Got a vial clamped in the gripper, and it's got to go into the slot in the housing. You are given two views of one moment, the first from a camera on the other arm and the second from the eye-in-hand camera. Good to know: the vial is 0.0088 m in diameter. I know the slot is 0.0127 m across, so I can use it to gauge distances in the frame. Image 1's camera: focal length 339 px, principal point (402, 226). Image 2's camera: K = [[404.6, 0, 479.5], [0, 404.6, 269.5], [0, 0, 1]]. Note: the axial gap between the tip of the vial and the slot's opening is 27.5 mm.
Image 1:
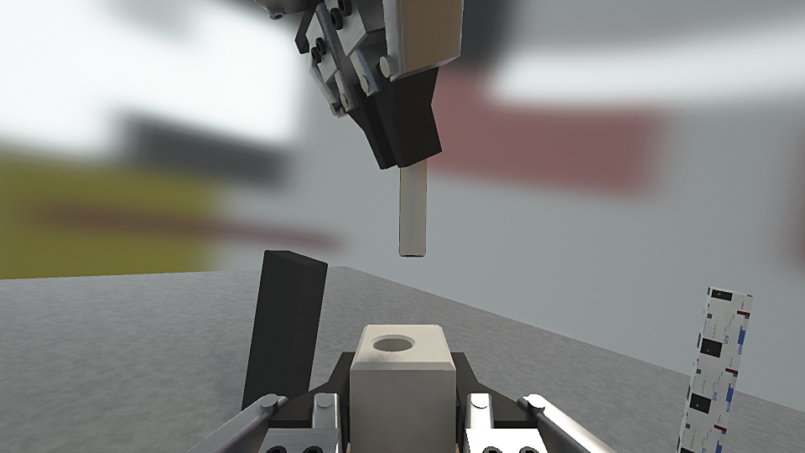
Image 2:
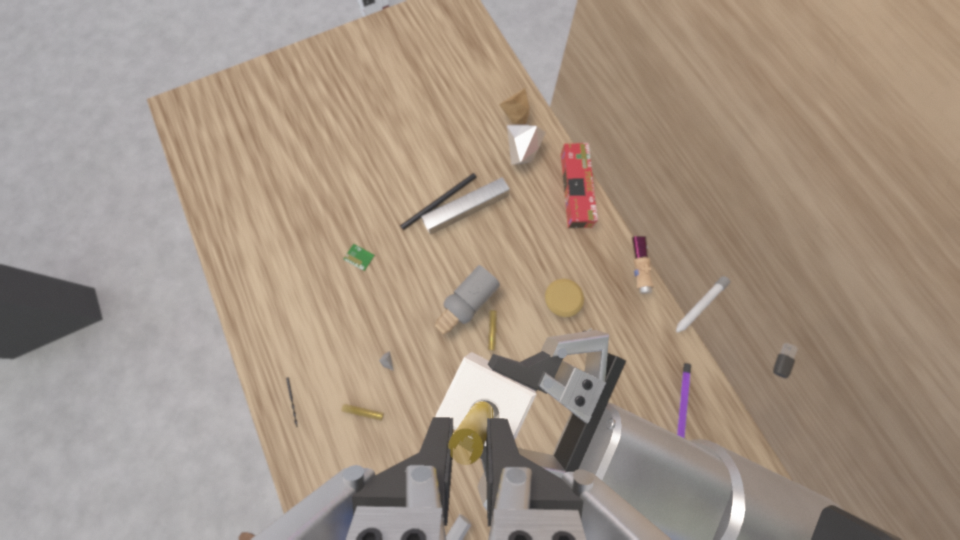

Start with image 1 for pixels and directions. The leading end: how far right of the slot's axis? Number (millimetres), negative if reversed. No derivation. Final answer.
6.3
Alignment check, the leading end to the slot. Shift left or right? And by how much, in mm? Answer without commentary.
left, 6.3 mm
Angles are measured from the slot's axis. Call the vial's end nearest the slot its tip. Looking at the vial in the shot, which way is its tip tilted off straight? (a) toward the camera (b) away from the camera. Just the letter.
a
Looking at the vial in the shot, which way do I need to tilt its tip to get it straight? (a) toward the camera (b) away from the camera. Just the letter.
b
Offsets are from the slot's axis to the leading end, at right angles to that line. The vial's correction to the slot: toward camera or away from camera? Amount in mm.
Toward camera, 2.5 mm.
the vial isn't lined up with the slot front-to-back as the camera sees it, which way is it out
back, away from the camera
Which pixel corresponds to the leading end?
(412, 256)
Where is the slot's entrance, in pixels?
(392, 342)
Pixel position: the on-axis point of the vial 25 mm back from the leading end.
(413, 179)
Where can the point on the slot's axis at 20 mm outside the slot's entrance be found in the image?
(392, 280)
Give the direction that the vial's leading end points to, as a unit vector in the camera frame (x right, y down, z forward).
[-0.01, 1.00, 0.00]
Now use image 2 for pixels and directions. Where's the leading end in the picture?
(482, 413)
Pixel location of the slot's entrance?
(484, 415)
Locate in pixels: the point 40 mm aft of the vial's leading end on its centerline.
(468, 440)
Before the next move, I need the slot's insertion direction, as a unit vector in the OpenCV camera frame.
[0.07, 0.14, 0.99]
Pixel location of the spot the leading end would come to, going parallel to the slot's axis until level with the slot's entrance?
(485, 399)
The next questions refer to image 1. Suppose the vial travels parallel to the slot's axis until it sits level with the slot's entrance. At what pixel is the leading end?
(412, 339)
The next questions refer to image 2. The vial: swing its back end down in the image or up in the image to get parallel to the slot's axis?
down
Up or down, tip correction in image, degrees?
Up 2°
